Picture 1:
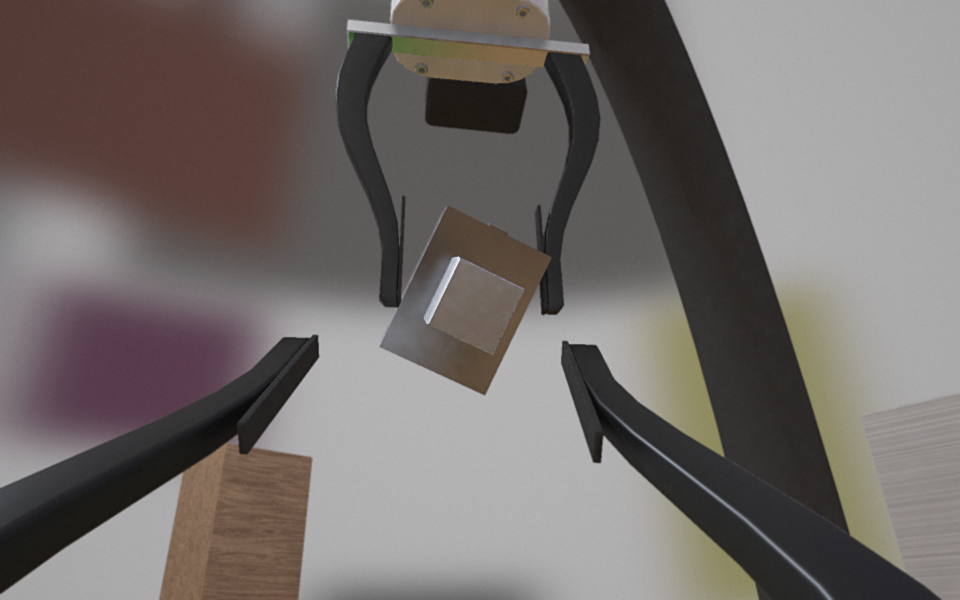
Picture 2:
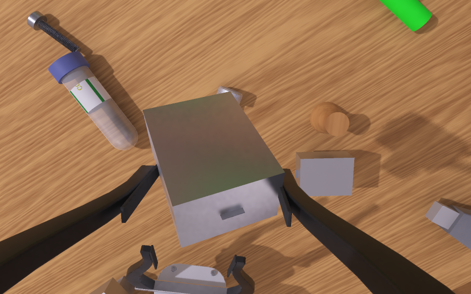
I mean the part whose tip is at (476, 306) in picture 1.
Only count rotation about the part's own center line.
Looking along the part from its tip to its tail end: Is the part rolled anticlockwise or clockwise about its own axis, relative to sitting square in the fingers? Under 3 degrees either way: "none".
Clockwise
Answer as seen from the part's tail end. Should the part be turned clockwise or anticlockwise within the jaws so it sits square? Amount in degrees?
Clockwise, 23 degrees
